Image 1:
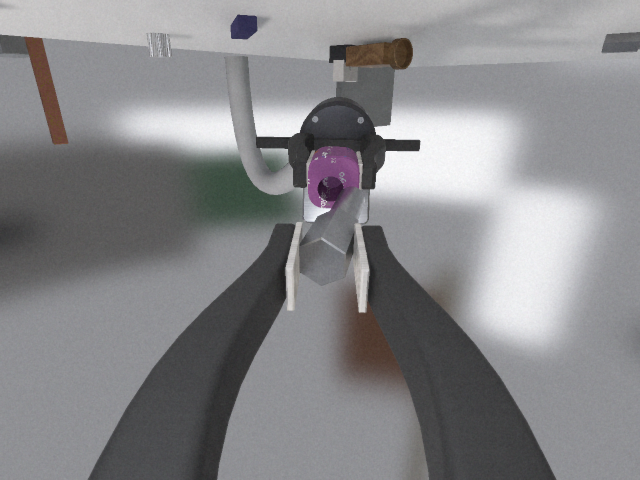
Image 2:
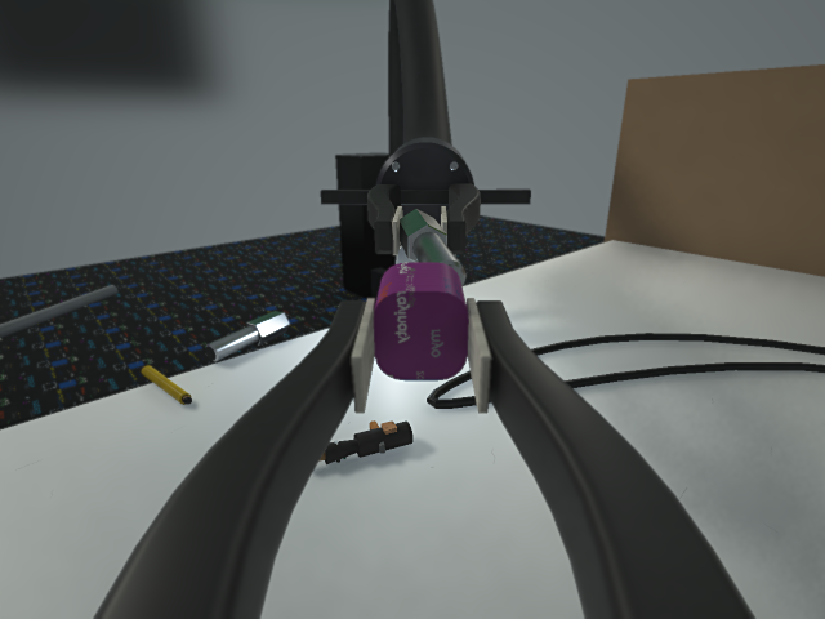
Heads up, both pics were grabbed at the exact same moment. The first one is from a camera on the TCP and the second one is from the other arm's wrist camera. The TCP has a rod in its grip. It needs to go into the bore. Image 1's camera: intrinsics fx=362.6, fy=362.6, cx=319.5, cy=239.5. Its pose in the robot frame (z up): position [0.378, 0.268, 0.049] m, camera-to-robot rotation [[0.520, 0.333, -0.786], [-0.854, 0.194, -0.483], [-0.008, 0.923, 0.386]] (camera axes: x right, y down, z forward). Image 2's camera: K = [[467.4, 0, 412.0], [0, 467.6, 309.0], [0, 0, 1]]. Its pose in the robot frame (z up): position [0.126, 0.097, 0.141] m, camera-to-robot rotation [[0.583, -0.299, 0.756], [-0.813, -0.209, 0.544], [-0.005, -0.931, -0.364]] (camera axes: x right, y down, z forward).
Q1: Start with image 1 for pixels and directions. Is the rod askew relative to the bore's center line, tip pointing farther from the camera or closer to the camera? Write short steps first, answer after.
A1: Tip at (352, 198)
50 mm back along its center line: (328, 248)
If it were straight, that would be at (355, 245)
The difference has a component of 4.6 px farther from the camera
At about 2.69 px/mm, that's 4.6 / 2.69 = 1.7 mm
Its back end leans asin(1.7 / 50) = 2° that way, so its tip points closer to the camera
Final answer: closer
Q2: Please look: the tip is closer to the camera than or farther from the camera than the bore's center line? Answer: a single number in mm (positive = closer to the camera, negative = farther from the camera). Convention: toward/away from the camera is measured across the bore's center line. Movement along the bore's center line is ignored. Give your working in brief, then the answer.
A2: Tip at (352, 198), bore at (330, 189)
Gap along the axis ≈ 8.7 mm
Pushed straight in, it lands at (351, 192)
Its miss has a component of 3.2 px farther from the camera
Scale that way ≈ 2.02 px/mm
Offset = 3.2 / 2.02 = 1.6 mm
Final answer: -1.6
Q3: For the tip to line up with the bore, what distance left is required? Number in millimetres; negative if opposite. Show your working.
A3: Tip at (352, 198), bore at (330, 189)
Gap along the axis ≈ 8.7 mm
Pushed straight in, it lands at (351, 192)
Its miss has a component of 21.3 px right
Scale that way ≈ 2.09 px/mm
Offset = 21.3 / 2.09 = 10.2 mm
Final answer: 10.2
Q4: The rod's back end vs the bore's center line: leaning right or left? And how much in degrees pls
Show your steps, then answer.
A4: Tip at (352, 198)
50 mm back along its center line: (328, 248)
If it were straight, that would be at (355, 245)
The difference has a component of 27.0 px left
At about 2.99 px/mm, that's 27.0 / 2.99 = 9.0 mm
Its back end leans asin(9.0 / 50) = 10° that way, so its tip points right
Final answer: 10° left
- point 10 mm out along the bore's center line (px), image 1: (329, 195)
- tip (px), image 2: (448, 279)
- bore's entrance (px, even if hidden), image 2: (416, 293)
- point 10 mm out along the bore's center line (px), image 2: (416, 282)
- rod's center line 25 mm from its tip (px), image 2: (432, 254)
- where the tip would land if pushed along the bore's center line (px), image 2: (450, 288)
